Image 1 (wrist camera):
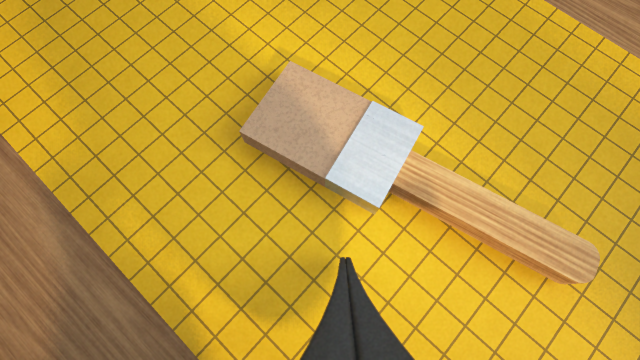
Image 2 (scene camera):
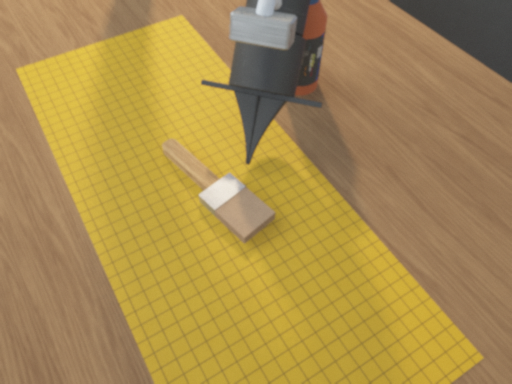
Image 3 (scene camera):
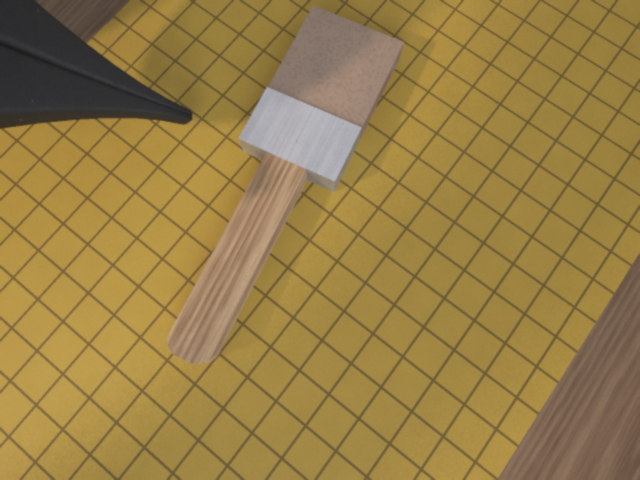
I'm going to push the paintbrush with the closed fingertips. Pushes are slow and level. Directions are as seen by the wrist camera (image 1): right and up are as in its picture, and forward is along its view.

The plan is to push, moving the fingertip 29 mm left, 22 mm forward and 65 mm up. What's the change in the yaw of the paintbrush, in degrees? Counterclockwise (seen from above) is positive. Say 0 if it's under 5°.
-12
